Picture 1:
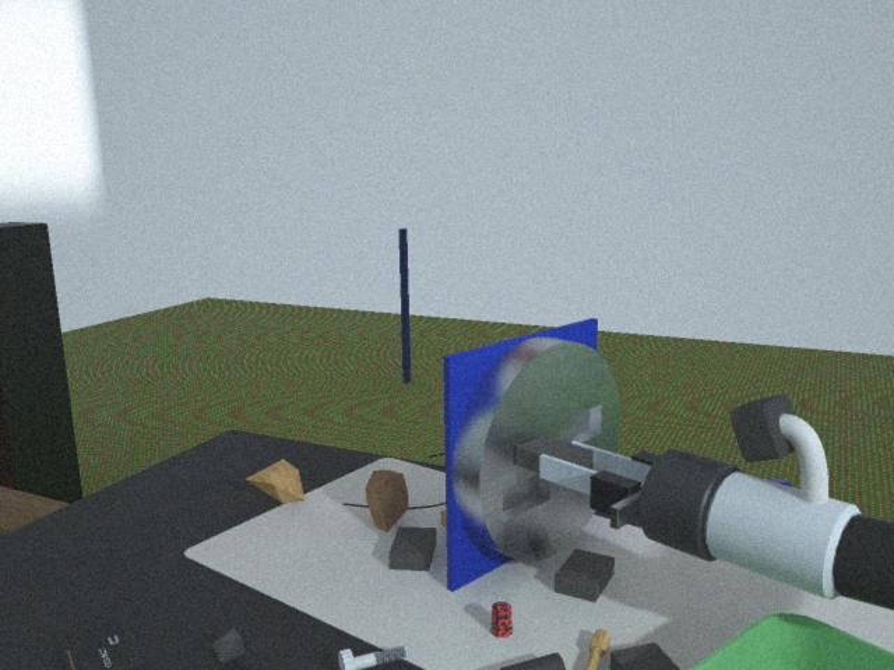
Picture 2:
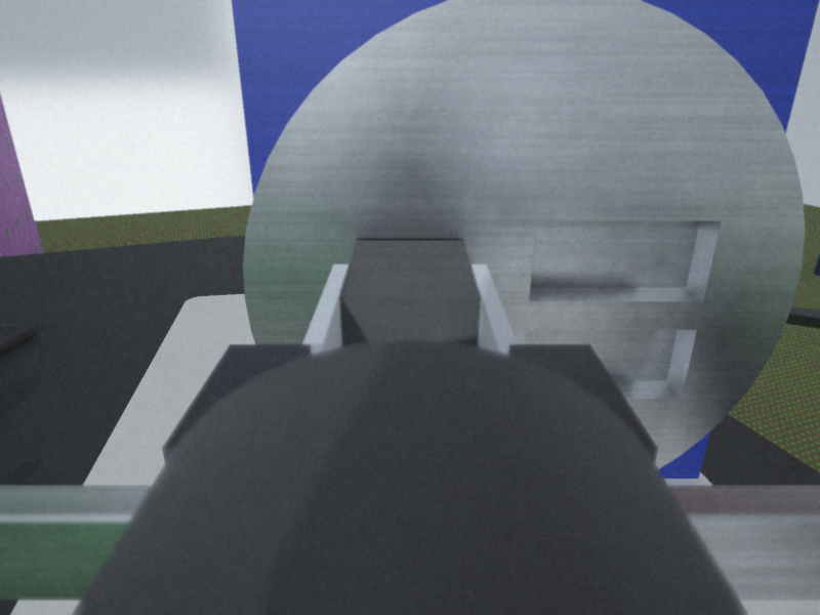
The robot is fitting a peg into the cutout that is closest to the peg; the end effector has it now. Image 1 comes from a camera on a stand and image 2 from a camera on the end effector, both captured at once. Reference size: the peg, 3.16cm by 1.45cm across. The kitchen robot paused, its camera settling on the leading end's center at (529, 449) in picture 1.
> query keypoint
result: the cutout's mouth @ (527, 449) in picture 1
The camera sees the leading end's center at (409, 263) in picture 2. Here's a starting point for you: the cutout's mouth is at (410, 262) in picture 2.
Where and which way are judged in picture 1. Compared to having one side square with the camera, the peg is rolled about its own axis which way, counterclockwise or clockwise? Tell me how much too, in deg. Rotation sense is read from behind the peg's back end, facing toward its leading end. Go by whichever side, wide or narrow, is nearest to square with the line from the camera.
counterclockwise, 27°
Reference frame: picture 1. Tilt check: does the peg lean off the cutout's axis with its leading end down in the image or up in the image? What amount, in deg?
0°
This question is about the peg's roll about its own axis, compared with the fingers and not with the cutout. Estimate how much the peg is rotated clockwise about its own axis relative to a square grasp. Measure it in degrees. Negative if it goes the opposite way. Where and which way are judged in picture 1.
0
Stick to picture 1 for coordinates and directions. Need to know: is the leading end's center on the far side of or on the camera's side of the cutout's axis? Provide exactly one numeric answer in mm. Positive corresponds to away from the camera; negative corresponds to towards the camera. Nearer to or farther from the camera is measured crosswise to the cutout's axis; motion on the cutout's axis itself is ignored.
-0.2
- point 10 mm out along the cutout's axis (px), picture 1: (538, 452)
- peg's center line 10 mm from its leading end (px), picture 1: (540, 453)
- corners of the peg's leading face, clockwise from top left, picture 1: (515, 446), (543, 435), (543, 453), (515, 465)
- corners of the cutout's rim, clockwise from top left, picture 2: (356, 238), (463, 238), (461, 285), (358, 285)
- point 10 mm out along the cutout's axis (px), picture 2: (410, 273)
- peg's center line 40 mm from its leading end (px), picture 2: (410, 317)
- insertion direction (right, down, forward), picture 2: [0.00, -0.39, 0.92]
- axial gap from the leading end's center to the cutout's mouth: 1.9 mm
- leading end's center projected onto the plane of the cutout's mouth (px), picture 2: (409, 261)
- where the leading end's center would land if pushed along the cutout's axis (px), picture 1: (527, 449)
